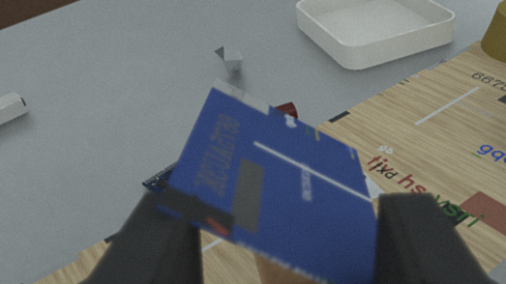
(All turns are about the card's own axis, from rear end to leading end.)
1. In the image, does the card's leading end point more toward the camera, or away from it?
away
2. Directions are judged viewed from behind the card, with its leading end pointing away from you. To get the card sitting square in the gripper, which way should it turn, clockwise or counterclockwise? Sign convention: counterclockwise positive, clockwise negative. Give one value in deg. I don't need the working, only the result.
+29
